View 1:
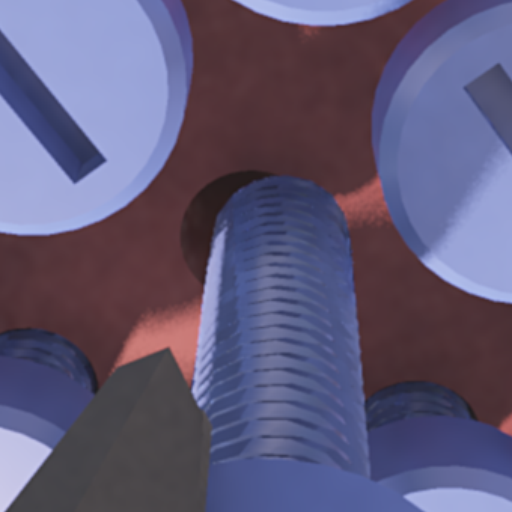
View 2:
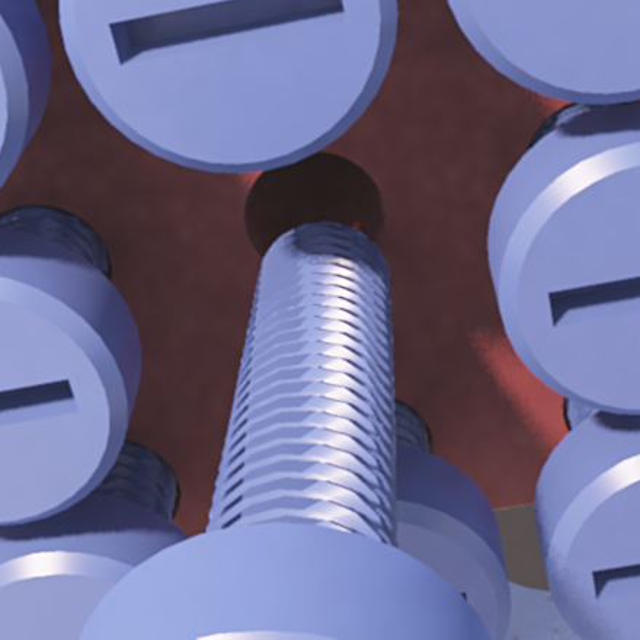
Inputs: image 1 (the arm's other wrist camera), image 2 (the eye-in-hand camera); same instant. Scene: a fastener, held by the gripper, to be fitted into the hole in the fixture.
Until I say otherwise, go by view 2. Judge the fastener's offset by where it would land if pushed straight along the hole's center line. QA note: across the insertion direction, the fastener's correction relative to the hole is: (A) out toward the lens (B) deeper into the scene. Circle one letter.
A
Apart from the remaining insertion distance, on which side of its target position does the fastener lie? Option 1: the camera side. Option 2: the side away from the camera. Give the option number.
2
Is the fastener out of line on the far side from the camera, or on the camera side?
On the far side from the camera, 6 mm.
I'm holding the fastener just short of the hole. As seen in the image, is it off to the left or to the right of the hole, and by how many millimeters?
To the right, 2 mm
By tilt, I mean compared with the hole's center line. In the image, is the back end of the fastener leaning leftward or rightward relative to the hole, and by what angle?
Leftward, 2°
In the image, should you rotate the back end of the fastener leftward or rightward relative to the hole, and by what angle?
Rightward, 2°
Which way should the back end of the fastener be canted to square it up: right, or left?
It should be canted right.
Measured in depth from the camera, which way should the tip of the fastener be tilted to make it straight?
Toward the camera
